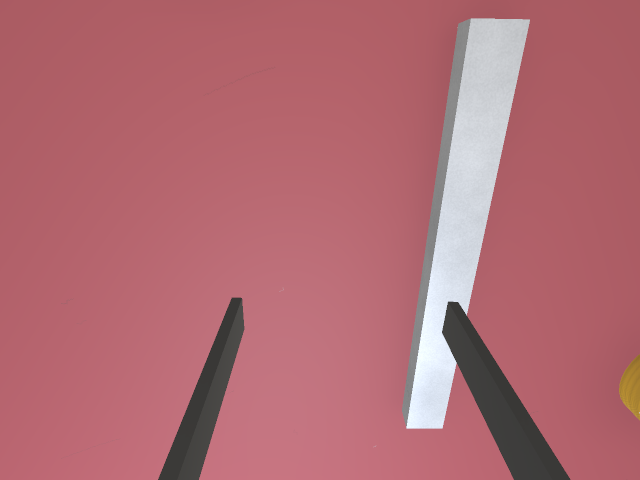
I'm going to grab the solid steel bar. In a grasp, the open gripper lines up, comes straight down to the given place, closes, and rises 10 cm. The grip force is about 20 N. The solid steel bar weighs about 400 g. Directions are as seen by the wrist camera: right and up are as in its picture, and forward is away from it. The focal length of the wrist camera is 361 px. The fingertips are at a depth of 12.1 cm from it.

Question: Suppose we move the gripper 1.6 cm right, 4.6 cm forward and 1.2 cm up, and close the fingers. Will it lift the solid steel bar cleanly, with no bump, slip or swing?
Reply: No.

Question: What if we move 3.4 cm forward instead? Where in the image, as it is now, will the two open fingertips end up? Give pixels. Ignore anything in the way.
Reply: (259, 295) and (416, 298)
